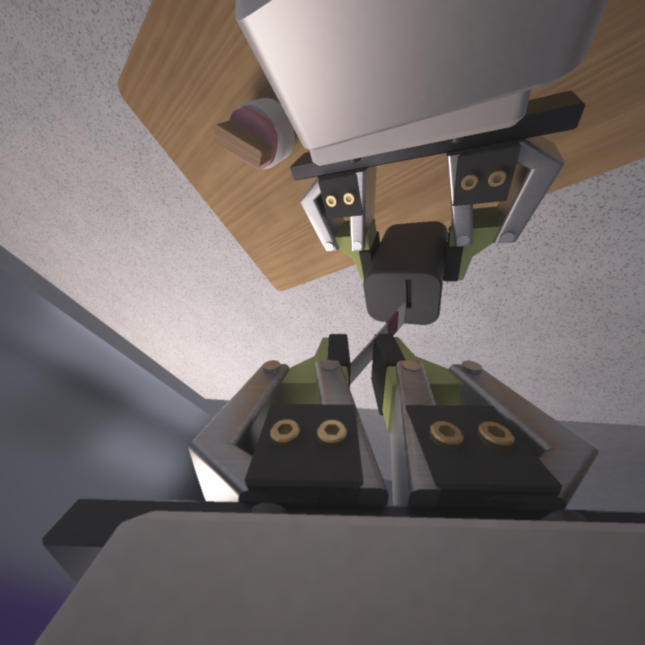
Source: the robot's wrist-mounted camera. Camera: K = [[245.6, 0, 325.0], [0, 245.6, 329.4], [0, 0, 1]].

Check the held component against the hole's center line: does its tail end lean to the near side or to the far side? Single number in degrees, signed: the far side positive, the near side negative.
18
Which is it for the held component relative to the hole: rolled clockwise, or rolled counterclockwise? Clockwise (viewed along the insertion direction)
clockwise
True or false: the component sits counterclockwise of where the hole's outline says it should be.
False.
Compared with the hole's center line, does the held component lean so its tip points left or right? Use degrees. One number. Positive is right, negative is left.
24
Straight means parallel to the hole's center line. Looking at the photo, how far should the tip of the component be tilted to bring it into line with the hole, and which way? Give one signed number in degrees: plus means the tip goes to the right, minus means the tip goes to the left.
-24°
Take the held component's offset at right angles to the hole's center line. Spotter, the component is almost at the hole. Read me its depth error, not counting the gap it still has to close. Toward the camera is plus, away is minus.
+6 mm
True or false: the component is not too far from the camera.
True
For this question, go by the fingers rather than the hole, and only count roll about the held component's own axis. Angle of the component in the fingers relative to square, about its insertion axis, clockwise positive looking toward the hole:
-14°
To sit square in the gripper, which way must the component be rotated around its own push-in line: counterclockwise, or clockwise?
It must be rotated clockwise, by 14 degrees.
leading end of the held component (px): (403, 314)
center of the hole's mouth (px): (408, 294)
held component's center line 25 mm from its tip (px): (360, 362)
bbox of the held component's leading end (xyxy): [401, 302, 405, 324]
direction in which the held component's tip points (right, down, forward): [0.67, -0.71, 0.22]
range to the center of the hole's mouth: 11.6 cm
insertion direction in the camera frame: [0.36, -0.70, 0.62]
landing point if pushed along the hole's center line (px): (410, 283)
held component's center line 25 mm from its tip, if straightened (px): (390, 366)
